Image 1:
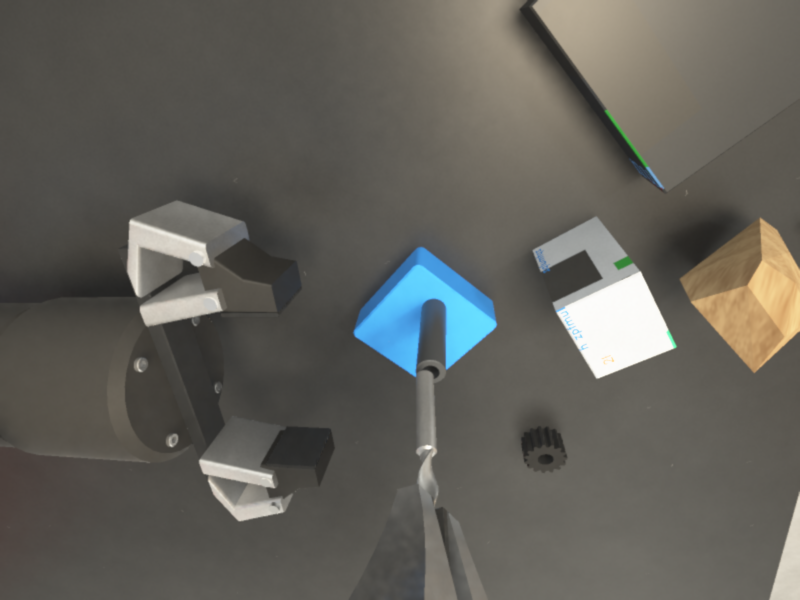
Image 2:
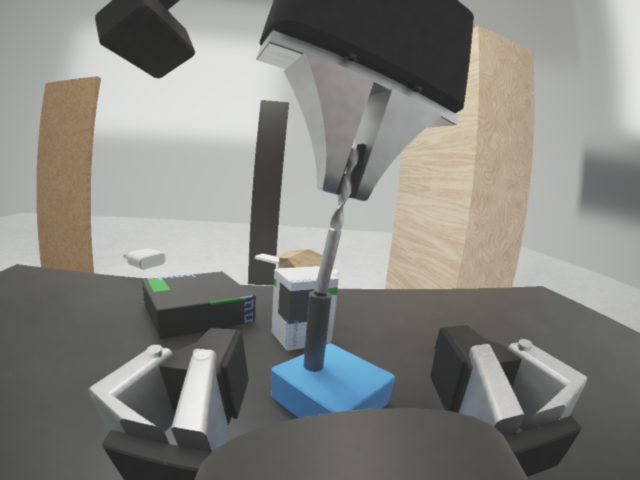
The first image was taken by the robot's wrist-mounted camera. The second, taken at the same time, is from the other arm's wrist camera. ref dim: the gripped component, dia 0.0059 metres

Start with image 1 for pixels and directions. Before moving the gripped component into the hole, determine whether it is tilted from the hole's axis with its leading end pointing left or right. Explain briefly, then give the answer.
Leading end at (424, 375)
30 mm back along its center line: (426, 455)
If it were straight, that would be at (419, 446)
The difference has a component of 7.6 px right
At about 3.56 px/mm, that's 7.6 / 3.56 = 2.1 mm
Its back end leans asin(2.1 / 30) = 4° that way, so its leading end points left
Final answer: Left
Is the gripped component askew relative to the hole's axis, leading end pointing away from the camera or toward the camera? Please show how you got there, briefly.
If it were straight, the gripped component would be seen about 41° from end-on
It's seen about 48° from end-on
Its back end leans 48 - 41 = 7° away from the camera, so its leading end points toward the camera
Final answer: Toward
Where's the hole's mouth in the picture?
(430, 372)
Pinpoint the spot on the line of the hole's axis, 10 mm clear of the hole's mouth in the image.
(429, 393)
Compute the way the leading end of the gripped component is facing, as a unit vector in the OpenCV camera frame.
[0.02, -0.63, 0.78]
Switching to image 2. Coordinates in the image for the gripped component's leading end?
(320, 292)
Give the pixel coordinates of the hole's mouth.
(320, 293)
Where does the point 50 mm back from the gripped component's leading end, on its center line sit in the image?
(346, 182)
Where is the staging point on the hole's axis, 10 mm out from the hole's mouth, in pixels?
(322, 273)
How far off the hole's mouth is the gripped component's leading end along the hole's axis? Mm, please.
1.5 mm
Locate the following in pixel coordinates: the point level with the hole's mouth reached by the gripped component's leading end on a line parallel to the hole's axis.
(320, 295)
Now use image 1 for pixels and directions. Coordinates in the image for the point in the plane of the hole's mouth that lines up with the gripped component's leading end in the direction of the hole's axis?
(424, 372)
